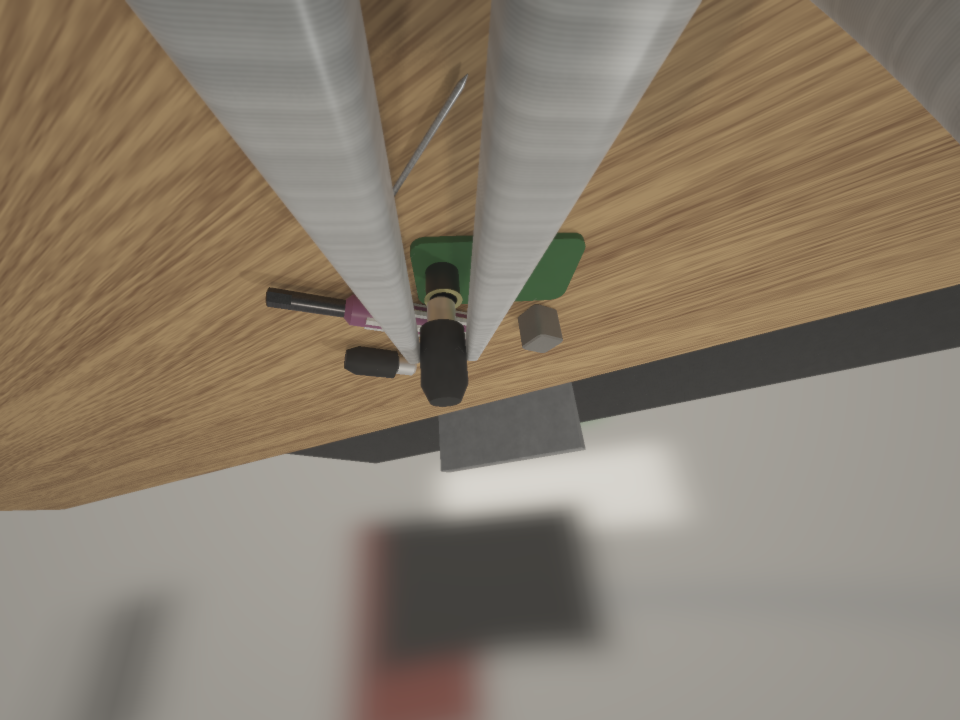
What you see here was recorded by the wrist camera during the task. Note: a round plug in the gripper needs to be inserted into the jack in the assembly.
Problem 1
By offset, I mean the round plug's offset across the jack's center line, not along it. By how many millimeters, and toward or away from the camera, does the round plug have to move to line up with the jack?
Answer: 2.1 mm away from the camera.

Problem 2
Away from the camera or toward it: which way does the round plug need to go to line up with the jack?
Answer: away

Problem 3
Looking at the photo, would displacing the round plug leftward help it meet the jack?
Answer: No
